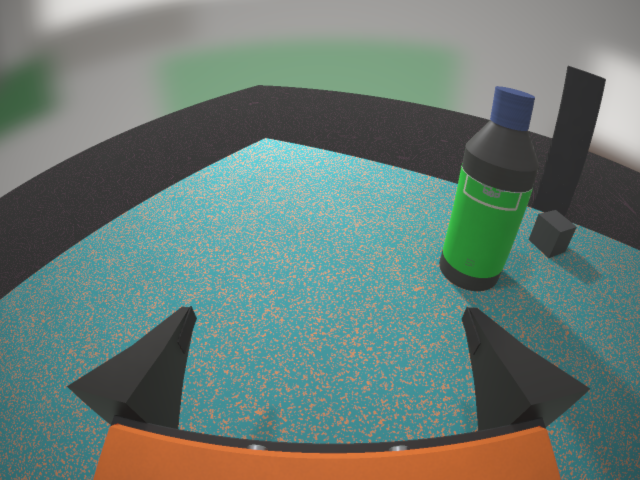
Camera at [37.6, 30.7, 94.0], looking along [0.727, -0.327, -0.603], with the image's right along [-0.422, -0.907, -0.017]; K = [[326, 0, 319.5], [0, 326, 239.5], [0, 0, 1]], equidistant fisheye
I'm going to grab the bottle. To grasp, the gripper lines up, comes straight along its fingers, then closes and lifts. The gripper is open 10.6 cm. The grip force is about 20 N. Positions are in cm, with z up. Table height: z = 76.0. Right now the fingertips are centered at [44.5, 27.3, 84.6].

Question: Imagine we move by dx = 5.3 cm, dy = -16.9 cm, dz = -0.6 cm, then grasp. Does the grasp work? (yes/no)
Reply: yes

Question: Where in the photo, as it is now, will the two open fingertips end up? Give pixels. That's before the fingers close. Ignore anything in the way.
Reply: [434, 183] and [551, 190]

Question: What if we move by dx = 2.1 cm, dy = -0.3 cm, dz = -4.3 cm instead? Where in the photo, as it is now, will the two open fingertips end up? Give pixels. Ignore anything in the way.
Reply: [217, 335] and [418, 337]

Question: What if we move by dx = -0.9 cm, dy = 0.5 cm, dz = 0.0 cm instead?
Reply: [187, 332] and [470, 333]
